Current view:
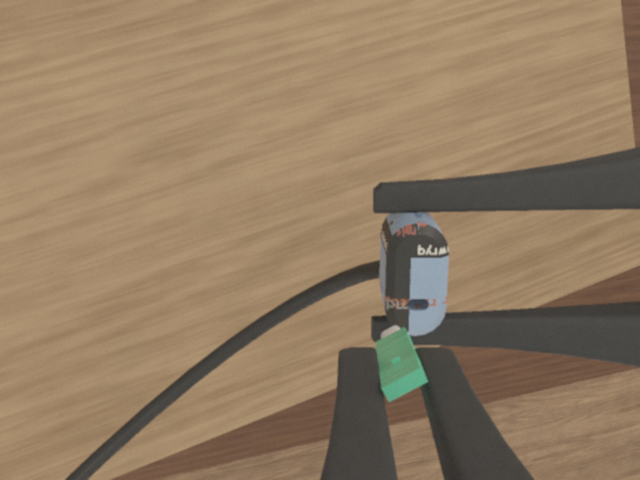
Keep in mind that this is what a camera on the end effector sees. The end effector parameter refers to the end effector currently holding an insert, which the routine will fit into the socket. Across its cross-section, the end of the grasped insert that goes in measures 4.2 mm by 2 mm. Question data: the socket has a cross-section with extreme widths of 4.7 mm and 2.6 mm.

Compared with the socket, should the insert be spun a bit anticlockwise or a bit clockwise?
clockwise
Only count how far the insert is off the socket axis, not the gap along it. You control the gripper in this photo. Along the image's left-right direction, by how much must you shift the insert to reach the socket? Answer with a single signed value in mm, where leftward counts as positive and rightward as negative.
-7.1 mm
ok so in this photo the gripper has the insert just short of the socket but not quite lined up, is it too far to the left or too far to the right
too far to the left
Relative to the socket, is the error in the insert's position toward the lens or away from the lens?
Away from the lens
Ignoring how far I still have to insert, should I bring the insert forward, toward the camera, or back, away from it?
I should bring it forward.
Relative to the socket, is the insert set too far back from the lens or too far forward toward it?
Too far back from the lens, 0.6 mm.
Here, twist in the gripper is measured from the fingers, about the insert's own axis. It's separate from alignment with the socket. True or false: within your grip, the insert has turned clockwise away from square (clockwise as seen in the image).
False
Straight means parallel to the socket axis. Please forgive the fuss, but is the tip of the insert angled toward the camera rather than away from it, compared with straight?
No
